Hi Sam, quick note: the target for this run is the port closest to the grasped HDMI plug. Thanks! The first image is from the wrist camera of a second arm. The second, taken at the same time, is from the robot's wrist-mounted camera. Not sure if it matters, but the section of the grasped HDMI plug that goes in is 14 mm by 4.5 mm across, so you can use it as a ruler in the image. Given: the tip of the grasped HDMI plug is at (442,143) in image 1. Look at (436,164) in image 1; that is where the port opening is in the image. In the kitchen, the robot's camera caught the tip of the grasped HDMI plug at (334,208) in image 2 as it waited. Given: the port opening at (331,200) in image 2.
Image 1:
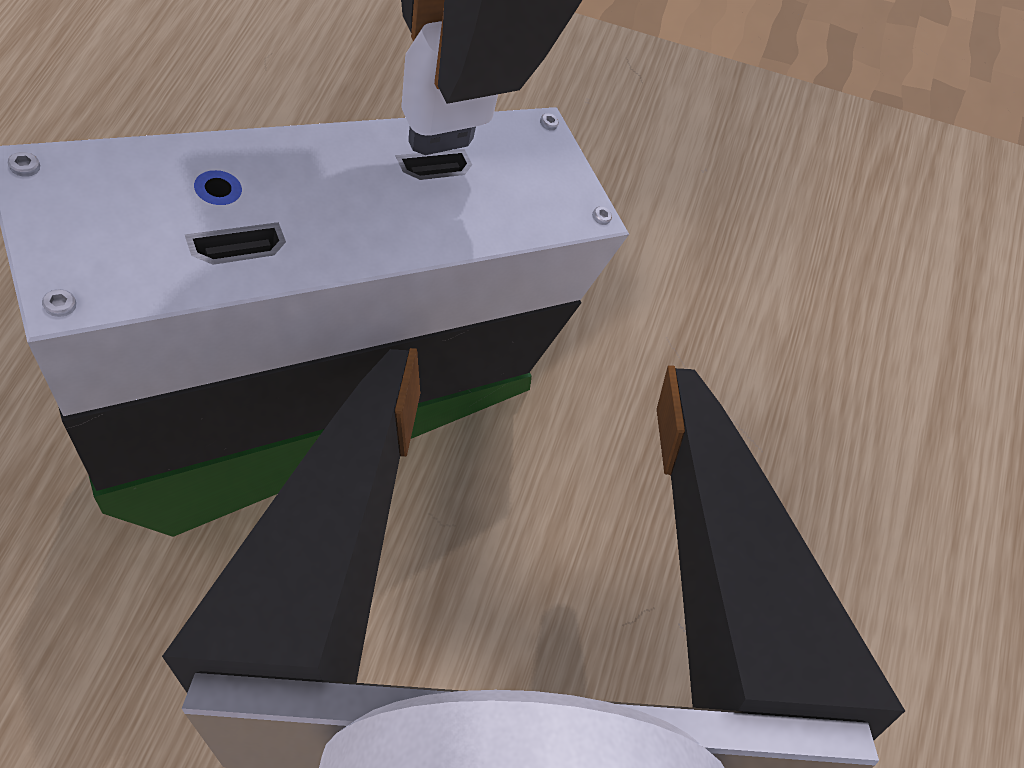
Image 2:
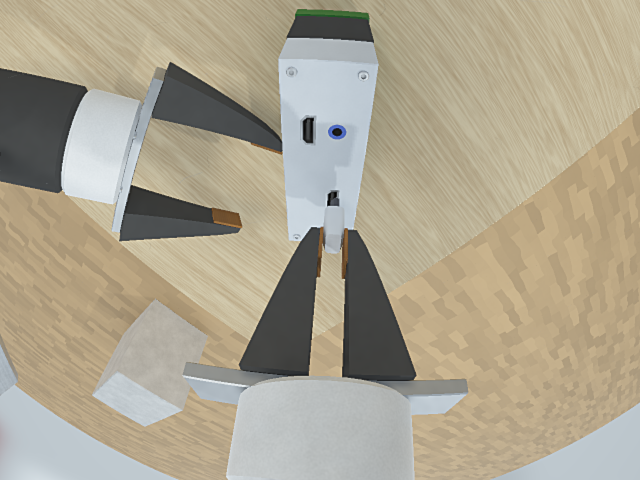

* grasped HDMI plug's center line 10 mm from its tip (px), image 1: (448,108)
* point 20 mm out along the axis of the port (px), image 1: (461,92)
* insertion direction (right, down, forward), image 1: [-0.33, 0.45, 0.83]
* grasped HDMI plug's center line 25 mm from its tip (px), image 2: (333,240)
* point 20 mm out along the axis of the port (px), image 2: (330,228)
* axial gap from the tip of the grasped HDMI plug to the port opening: 4.5 mm
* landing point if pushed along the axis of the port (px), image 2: (334,202)
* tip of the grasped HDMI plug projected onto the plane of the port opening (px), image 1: (437,158)

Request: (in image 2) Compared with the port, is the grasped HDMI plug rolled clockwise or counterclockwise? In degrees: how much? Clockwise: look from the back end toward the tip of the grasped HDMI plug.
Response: 0 degrees

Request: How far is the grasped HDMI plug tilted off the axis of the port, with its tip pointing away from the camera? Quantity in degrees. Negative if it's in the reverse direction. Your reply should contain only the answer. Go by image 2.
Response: 9

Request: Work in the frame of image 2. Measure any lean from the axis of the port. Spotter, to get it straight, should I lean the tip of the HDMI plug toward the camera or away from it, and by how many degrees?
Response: Toward the camera, 9°

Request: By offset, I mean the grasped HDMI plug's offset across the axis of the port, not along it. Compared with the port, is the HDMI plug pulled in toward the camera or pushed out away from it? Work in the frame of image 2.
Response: Pushed out

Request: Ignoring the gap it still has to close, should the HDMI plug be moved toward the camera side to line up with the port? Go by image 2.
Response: Yes

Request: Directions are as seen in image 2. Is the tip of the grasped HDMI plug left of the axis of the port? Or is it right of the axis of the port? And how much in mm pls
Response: right, 1.6 mm

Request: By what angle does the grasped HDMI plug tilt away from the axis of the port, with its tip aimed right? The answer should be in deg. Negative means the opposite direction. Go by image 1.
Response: 7

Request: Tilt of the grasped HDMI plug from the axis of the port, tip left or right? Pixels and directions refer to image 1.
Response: right

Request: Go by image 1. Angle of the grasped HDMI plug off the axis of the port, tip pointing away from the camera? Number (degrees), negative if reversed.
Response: 6

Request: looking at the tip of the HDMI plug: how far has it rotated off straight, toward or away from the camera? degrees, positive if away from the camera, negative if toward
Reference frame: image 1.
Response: +6°
